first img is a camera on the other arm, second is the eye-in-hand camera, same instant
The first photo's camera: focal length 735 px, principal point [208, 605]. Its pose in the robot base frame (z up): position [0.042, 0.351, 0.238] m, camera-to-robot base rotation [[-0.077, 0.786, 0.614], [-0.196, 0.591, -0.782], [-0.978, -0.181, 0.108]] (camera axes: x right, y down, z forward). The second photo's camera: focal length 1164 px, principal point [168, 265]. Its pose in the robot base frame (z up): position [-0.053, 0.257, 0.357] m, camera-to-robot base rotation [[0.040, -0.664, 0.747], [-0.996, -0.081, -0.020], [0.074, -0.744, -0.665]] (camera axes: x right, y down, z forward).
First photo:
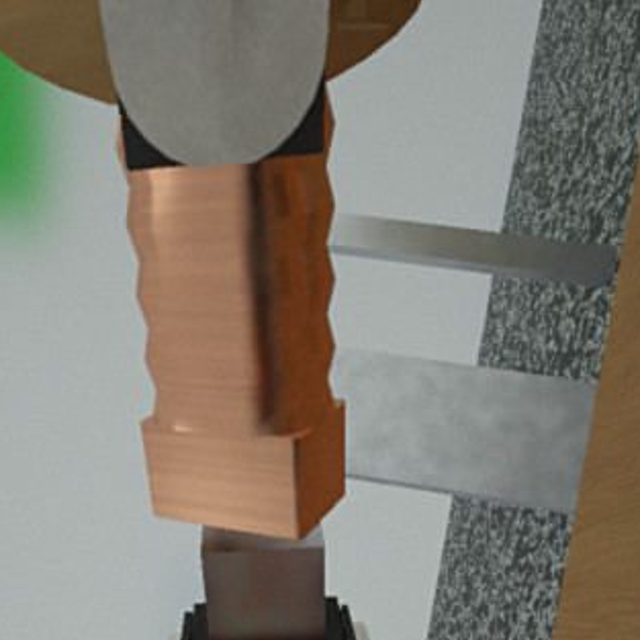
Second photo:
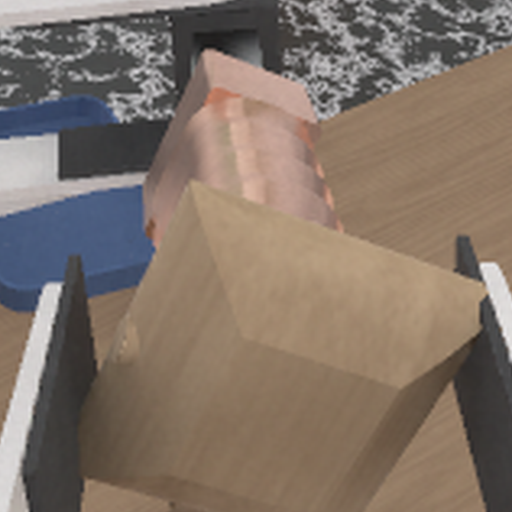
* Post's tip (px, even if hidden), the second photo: [230, 133]
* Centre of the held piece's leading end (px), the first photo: [249, 505]
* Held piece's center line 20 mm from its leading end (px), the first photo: [240, 382]
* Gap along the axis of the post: 5.8 mm
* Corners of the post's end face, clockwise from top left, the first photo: [202, 518], [319, 511], [325, 546], [200, 553]
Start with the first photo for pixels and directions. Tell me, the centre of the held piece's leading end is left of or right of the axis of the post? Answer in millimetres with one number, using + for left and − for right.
+1.8
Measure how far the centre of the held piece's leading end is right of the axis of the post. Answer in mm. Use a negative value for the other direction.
-1.8
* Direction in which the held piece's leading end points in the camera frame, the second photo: [-0.05, -0.52, 0.86]
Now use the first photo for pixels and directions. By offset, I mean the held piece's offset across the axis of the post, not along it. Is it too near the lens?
Yes
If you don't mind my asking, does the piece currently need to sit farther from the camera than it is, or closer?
farther
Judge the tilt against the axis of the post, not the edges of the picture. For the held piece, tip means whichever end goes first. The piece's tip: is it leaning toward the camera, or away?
toward
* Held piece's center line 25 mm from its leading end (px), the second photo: [237, 212]
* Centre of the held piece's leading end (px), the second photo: [222, 139]
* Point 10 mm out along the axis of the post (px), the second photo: [231, 160]
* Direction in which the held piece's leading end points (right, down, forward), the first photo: [0.09, 0.85, 0.52]
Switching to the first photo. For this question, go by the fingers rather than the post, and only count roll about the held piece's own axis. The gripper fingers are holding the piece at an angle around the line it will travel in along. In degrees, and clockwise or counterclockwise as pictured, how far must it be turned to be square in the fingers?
28 degrees, counterclockwise
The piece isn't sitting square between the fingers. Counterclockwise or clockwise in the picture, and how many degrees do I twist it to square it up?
Counterclockwise, 28°
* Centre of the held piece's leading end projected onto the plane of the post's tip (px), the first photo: [251, 536]
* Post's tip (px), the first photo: [261, 531]
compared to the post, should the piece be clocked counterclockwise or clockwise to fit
counterclockwise
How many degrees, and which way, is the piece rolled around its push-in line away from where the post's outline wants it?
28° clockwise.
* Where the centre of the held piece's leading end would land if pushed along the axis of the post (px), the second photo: [222, 124]
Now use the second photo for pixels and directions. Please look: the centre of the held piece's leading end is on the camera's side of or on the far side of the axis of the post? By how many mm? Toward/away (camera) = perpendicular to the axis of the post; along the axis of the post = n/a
1.7 mm to the camera's side
